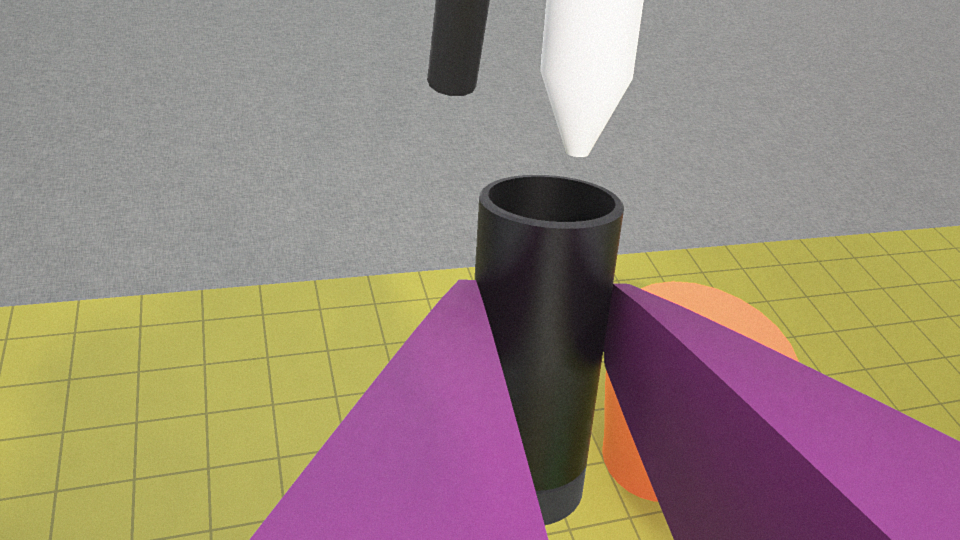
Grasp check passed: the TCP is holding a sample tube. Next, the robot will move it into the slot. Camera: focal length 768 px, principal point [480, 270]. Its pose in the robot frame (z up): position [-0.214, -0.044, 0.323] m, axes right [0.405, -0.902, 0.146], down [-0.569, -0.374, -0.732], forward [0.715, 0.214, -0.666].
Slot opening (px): [551, 197]
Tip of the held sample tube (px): [577, 153]
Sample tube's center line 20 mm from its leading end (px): [591, 25]
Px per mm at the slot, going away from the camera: 2.4
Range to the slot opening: 11.1 cm
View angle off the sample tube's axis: 73 degrees
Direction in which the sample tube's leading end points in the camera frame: [-0.05, 0.90, 0.44]
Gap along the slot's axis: 1.6 mm
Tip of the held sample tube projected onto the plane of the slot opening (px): [576, 163]

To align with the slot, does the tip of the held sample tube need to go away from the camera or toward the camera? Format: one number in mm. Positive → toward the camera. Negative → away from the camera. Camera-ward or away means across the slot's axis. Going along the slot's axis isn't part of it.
17.4

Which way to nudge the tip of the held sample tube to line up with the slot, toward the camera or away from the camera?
Toward

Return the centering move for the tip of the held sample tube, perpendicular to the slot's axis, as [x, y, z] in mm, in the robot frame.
[-17.1, -1.0, 4.2]

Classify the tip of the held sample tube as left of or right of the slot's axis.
Right

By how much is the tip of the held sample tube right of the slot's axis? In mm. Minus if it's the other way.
3.1

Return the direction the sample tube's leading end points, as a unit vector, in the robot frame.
[-0.22, -0.19, -0.96]

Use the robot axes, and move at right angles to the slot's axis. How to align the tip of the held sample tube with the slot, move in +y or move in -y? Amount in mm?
-y, 1.0 mm

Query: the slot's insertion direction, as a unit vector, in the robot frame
[-0.22, -0.19, -0.96]
